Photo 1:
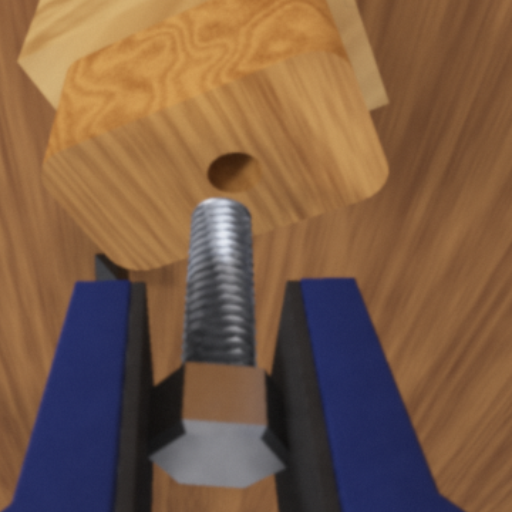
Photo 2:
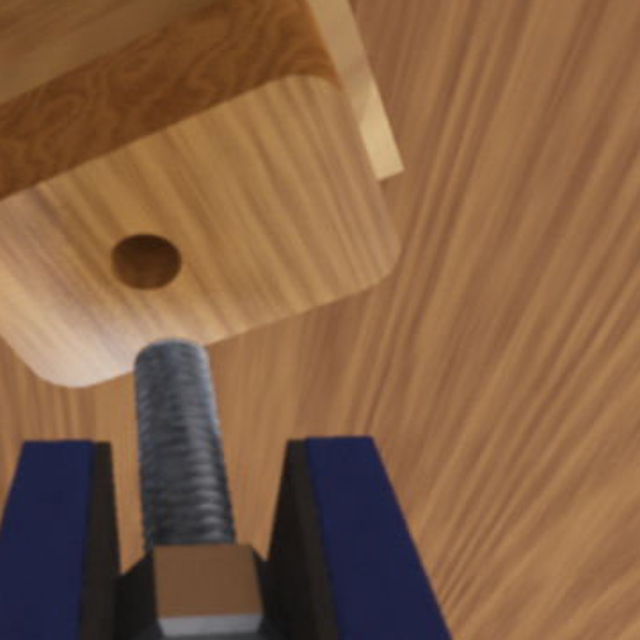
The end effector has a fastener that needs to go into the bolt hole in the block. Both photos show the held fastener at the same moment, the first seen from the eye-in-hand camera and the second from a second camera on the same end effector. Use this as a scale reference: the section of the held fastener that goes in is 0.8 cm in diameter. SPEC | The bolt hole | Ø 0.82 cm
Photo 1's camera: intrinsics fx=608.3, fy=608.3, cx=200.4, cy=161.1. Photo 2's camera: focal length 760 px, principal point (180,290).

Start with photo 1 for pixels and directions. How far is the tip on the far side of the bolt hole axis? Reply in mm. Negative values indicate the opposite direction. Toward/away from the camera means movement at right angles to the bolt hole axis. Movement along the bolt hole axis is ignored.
-3.6
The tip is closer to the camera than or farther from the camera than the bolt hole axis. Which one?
closer
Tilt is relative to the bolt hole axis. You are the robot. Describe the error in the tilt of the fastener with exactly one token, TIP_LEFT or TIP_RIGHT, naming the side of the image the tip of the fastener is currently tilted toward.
TIP_RIGHT
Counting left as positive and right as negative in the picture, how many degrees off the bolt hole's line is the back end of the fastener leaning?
4°
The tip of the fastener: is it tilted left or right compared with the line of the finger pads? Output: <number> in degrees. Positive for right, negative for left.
4
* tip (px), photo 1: (221,217)
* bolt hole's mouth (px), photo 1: (234,173)
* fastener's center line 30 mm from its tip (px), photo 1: (217,457)
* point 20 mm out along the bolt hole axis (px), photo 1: (245,284)
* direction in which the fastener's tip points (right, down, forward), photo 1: [0.04, -0.66, 0.75]
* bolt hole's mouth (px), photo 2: (145,262)
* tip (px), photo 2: (170,362)
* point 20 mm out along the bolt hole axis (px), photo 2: (143,401)
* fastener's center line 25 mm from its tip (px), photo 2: (195,595)
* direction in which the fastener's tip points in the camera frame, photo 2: [-0.09, -0.66, 0.75]
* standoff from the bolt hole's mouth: 12.0 mm
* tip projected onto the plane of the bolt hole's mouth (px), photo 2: (169,285)
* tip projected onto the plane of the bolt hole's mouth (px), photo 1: (217,156)
